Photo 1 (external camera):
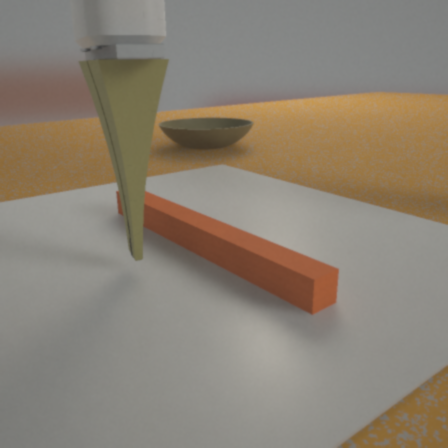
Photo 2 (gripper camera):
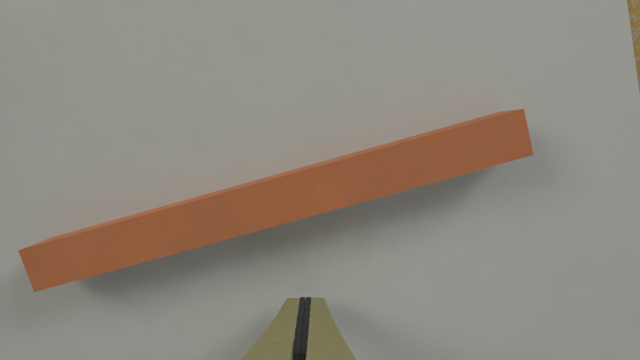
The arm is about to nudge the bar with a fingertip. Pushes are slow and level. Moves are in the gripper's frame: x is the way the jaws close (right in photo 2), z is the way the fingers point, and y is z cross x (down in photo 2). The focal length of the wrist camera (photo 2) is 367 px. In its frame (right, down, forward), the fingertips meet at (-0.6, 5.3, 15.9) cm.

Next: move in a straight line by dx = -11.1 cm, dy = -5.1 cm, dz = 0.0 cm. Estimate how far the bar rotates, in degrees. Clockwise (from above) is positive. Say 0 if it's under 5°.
17

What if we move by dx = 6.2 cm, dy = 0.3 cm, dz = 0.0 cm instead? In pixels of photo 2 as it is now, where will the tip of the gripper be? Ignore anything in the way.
(449, 307)
